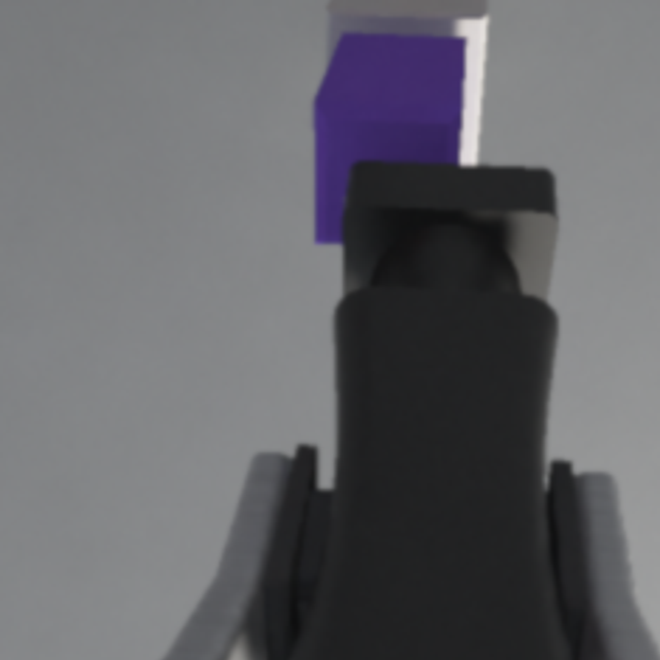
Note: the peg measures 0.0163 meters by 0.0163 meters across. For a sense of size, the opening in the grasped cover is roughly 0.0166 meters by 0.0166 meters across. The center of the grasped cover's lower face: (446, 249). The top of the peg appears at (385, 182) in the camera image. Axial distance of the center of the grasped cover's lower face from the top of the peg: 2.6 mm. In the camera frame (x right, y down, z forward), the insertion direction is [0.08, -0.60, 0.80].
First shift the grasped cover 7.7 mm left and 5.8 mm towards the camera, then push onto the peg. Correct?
No. Swing the grasped cover's tail end 13 deg towards the camera, pivoting on its leading end. Then make that move, and push it straight on.

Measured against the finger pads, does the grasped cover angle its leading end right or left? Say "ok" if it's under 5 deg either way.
ok

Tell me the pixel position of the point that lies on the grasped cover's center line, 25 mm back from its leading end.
(440, 402)

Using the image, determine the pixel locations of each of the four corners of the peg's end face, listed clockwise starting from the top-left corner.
(325, 118), (449, 124), (441, 242), (326, 237)

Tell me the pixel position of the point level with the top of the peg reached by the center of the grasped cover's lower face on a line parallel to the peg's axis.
(447, 240)

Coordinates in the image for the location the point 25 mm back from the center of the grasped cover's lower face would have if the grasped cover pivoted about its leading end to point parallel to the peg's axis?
(439, 355)
